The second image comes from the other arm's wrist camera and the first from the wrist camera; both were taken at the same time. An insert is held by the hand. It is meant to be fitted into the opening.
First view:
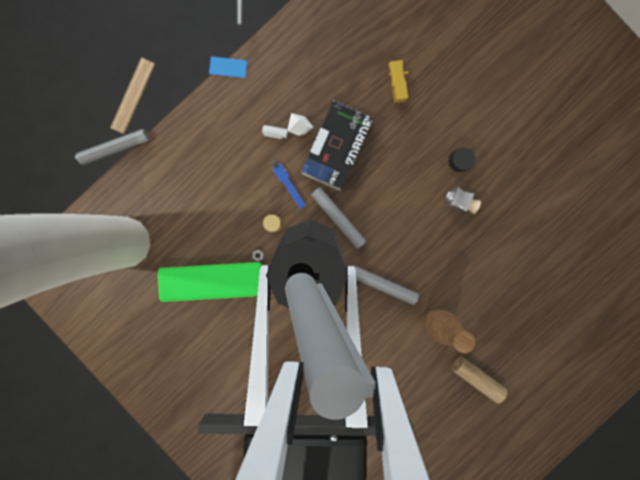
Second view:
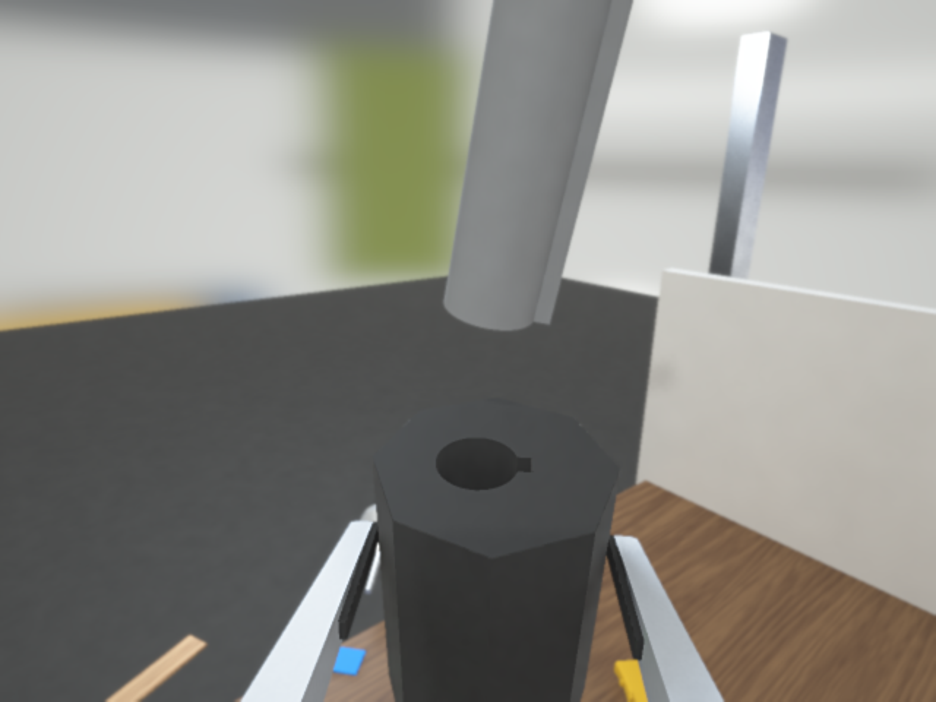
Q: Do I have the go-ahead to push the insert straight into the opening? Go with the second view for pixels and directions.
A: No. Tilt the insert's back end 9 deg left, pivoting on its tip. Shift the insert 1.4 mm left and 2.5 mm to the near side. Then slide it straight in.
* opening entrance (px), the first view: x=301, y=276
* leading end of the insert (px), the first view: x=300, y=288
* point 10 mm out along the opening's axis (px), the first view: x=300, y=281
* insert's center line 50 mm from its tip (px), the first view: x=315, y=329
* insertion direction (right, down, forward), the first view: [0.01, -0.18, 0.98]
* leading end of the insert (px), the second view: x=489, y=309
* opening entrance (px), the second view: x=477, y=462
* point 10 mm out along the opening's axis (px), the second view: x=478, y=418
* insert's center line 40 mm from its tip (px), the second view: x=541, y=52
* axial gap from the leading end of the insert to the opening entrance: 31.0 mm
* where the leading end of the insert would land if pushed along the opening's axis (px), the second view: x=484, y=454
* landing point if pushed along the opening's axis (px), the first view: x=303, y=272

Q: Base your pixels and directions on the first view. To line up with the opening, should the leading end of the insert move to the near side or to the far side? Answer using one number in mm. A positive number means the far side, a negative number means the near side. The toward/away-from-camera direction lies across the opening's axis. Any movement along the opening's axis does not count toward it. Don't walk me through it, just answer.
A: 2.7

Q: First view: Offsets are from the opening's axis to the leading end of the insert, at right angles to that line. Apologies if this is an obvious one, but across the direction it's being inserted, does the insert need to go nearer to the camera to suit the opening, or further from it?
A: further
